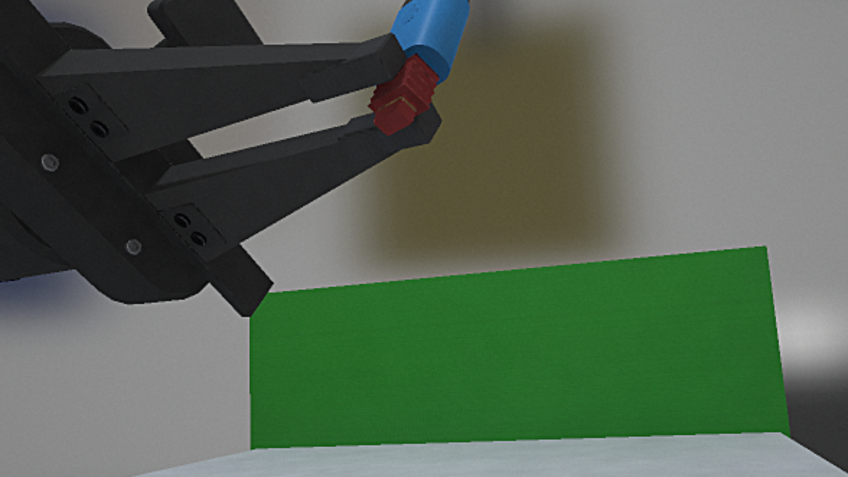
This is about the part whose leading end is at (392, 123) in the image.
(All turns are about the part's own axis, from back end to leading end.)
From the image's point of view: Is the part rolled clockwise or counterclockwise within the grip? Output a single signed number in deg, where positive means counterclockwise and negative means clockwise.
12
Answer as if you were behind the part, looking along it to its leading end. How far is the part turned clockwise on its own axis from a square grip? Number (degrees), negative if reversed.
12
